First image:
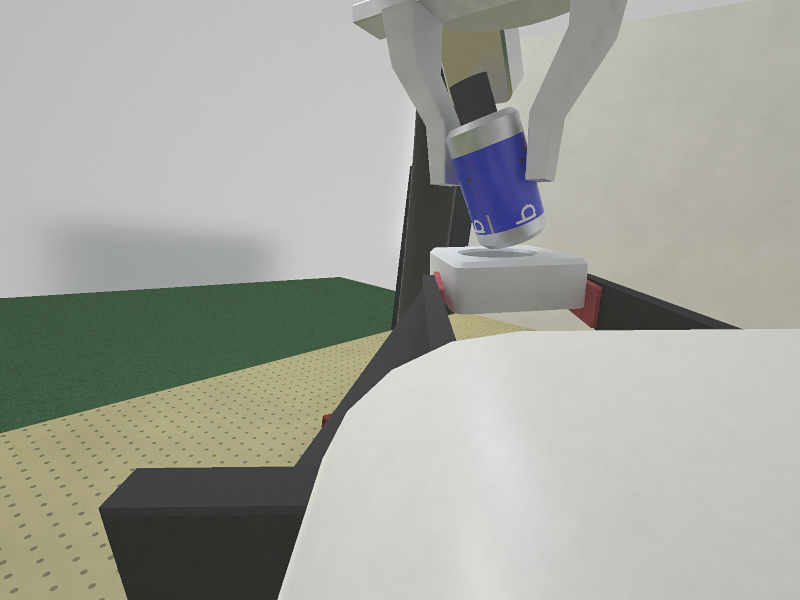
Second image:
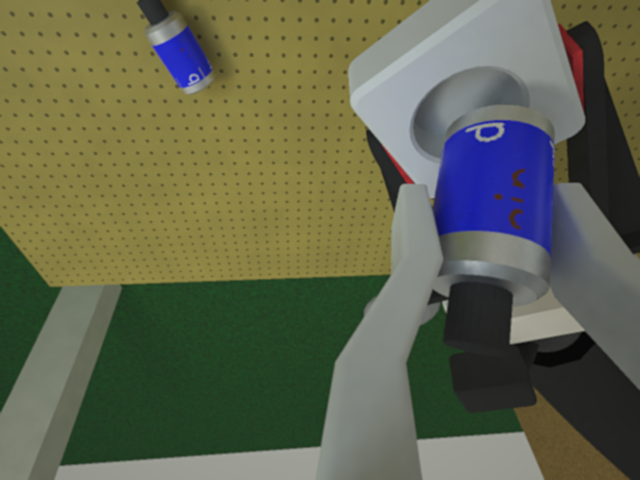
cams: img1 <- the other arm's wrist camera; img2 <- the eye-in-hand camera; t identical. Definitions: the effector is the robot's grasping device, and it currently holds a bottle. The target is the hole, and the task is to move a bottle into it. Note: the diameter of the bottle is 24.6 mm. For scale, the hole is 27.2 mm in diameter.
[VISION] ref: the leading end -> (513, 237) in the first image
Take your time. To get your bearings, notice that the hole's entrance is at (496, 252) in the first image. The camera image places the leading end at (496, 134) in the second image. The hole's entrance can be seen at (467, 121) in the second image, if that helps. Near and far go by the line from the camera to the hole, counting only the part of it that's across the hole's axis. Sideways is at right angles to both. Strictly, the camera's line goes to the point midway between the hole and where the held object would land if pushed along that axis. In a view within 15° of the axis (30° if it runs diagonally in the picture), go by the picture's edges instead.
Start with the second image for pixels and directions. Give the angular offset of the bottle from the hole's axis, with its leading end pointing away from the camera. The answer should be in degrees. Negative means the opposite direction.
-5.6
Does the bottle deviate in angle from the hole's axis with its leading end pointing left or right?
right
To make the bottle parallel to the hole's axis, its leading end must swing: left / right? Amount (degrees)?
20.3° left
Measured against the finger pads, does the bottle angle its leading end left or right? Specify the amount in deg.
13.7° right
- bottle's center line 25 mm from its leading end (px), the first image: (493, 168)
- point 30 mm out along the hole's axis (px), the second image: (499, 206)
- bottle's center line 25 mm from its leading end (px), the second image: (487, 223)
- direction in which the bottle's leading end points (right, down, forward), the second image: [0.25, -0.91, 0.34]
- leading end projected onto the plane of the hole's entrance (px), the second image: (490, 120)
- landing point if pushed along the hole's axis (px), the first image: (512, 253)
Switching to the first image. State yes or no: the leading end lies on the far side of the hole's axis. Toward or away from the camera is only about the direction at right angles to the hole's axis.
no
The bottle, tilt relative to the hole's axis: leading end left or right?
right
